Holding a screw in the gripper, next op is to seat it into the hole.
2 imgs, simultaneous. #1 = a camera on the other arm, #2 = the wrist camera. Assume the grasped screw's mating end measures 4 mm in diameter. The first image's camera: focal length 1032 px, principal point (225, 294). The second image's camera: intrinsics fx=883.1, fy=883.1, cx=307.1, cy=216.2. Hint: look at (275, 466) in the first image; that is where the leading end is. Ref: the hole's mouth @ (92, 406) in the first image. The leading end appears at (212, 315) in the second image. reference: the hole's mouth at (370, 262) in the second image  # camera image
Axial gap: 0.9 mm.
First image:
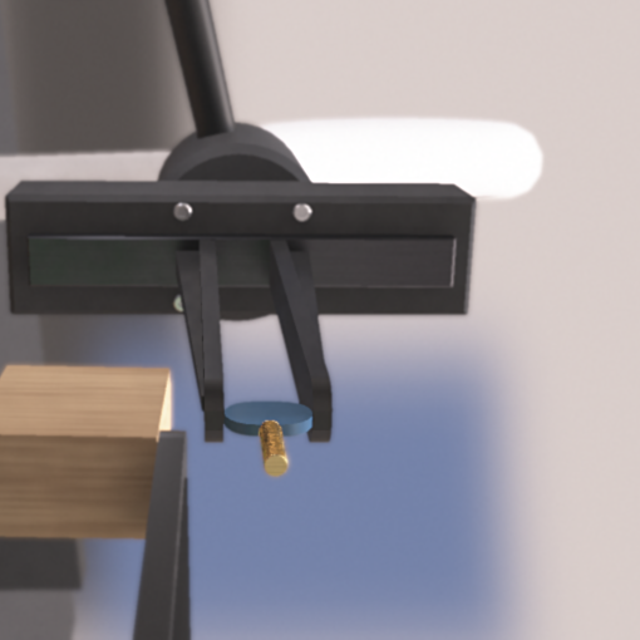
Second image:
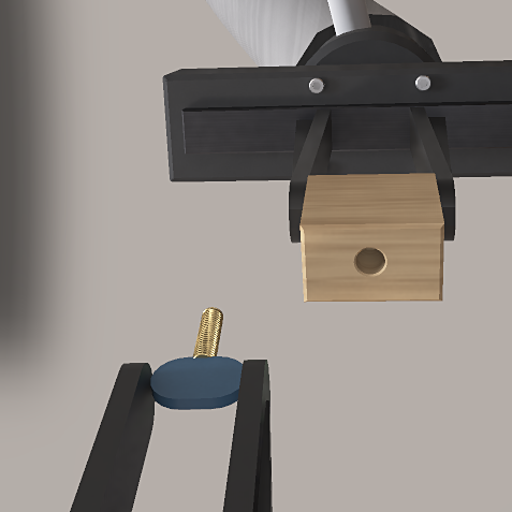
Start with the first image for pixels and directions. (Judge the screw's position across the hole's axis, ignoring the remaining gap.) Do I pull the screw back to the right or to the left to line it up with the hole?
left
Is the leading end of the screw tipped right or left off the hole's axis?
Right
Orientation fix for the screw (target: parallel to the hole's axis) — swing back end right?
Yes
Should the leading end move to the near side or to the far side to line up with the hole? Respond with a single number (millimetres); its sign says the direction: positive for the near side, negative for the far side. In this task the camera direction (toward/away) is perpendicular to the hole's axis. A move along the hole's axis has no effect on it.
6.7
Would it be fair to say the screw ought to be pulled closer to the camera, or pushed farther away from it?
pulled
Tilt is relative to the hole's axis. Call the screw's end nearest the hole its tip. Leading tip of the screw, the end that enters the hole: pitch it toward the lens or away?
Away
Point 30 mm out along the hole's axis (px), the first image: (116, 337)
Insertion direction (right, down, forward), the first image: [-0.02, 0.32, -0.95]
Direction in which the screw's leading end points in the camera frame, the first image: [0.02, 0.27, -0.96]
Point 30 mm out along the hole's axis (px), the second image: (371, 357)
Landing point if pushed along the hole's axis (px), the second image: (213, 313)
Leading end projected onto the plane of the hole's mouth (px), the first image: (276, 468)
